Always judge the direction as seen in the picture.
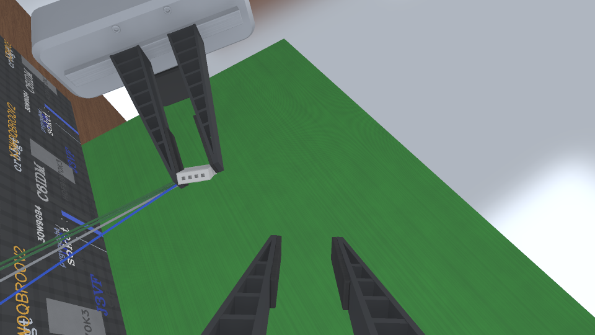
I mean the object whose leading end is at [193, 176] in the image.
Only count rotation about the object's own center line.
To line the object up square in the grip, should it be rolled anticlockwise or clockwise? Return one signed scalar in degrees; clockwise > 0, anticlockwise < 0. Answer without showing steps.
-15
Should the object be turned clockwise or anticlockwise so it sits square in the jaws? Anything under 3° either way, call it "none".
Anticlockwise
